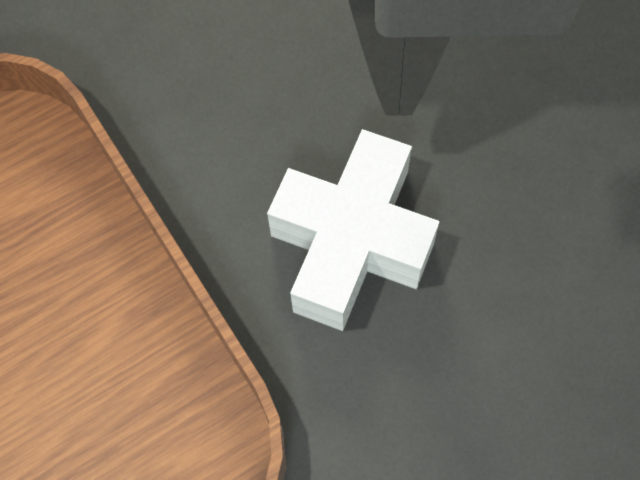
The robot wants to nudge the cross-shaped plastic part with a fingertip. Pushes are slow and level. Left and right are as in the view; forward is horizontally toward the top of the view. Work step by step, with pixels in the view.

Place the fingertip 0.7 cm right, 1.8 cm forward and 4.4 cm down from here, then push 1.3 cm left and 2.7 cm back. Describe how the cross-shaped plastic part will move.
Center of mass: (352, 229)
Path: (407, 124) to (381, 174)
The line of the push goes through the center of mass.
That leaves almost no lever to turn it.
Answer: It slides along with almost no turn.
